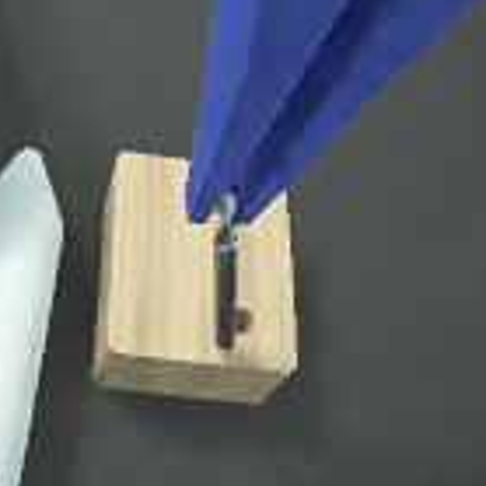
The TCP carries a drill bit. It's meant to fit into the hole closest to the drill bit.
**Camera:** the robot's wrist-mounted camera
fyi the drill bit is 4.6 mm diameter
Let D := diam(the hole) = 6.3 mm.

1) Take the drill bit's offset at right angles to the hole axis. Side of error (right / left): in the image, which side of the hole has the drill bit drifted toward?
Left
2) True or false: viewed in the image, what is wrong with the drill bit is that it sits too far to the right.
False
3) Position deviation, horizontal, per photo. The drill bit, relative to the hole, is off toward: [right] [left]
Left
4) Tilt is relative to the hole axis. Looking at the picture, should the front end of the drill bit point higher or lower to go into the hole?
higher
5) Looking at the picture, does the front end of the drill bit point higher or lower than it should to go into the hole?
lower
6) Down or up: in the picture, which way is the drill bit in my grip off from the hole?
down
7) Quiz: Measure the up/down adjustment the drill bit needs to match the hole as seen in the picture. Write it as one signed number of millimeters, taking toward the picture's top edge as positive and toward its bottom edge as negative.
+6.3 mm
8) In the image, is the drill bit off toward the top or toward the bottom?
Bottom
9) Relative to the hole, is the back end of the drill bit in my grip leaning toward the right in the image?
No
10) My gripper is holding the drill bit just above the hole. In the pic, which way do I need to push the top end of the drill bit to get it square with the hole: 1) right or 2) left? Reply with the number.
1
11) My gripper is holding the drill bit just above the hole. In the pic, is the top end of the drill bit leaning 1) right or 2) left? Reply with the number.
2
